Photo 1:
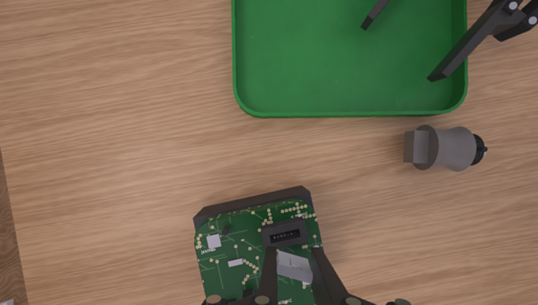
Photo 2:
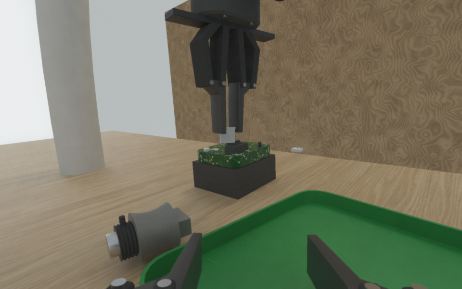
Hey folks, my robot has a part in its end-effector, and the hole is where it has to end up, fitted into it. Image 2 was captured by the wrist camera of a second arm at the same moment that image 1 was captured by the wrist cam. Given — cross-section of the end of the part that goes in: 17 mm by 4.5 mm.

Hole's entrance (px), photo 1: (285, 236)
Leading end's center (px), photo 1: (291, 258)
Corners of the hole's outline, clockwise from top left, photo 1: (269, 235), (299, 228), (300, 236), (271, 243)
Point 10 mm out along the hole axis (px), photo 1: (287, 242)
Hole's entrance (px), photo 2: (236, 144)
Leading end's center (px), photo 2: (227, 142)
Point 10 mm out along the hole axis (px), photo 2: (236, 135)
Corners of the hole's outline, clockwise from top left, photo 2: (230, 145), (239, 142), (243, 143), (233, 145)
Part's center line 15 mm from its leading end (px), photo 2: (227, 129)
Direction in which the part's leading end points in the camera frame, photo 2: [0.01, 0.99, 0.15]
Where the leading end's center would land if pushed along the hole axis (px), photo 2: (227, 143)
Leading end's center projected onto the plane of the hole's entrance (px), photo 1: (291, 257)

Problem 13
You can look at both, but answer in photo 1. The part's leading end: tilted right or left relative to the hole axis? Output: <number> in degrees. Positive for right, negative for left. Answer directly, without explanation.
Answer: +3.3

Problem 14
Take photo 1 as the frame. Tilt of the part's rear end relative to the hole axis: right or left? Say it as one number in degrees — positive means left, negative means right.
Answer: +3.3

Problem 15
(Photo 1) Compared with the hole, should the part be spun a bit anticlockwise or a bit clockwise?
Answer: anticlockwise

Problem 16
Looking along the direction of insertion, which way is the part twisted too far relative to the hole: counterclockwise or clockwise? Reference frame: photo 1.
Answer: clockwise

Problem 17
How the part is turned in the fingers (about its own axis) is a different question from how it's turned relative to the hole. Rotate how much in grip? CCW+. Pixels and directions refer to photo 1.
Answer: +15.2°

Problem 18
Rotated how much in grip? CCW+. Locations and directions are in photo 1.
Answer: -15.2°

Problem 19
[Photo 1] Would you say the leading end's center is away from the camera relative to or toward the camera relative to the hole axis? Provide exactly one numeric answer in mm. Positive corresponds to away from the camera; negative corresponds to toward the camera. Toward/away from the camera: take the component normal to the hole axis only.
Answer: +12.9
